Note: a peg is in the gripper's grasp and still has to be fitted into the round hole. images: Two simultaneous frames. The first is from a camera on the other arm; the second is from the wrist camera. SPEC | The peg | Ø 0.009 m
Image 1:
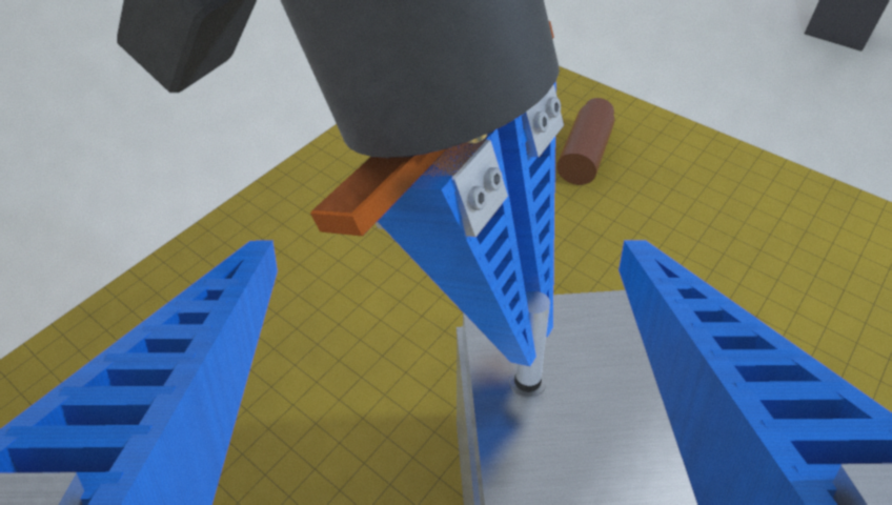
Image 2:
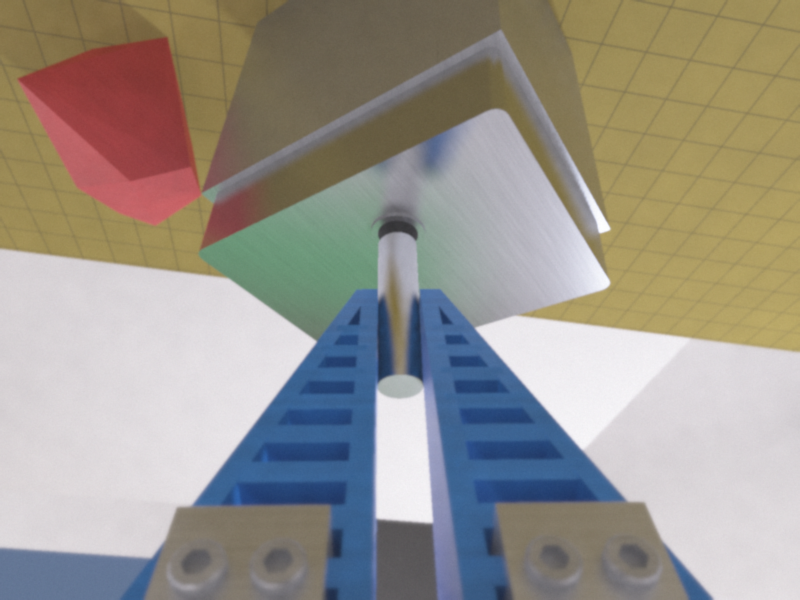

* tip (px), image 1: [528, 374]
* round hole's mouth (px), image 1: [527, 379]
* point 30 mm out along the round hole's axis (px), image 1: [535, 332]
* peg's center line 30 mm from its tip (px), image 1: [533, 319]
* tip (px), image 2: [397, 246]
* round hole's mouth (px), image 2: [397, 234]
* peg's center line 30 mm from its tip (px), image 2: [399, 351]
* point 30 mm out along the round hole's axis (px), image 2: [391, 341]
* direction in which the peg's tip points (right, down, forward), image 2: [-0.02, -0.77, 0.63]
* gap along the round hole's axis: 4 mm
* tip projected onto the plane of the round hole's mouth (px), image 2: [397, 234]
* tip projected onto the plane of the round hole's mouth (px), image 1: [527, 379]
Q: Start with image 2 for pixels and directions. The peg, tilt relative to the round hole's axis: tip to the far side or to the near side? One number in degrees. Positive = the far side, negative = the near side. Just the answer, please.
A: 4
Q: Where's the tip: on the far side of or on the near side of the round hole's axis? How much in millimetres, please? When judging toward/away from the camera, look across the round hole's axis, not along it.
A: 0 mm
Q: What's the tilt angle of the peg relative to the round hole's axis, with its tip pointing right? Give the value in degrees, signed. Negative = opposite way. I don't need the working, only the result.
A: -3
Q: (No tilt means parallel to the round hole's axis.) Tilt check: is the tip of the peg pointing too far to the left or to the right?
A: left
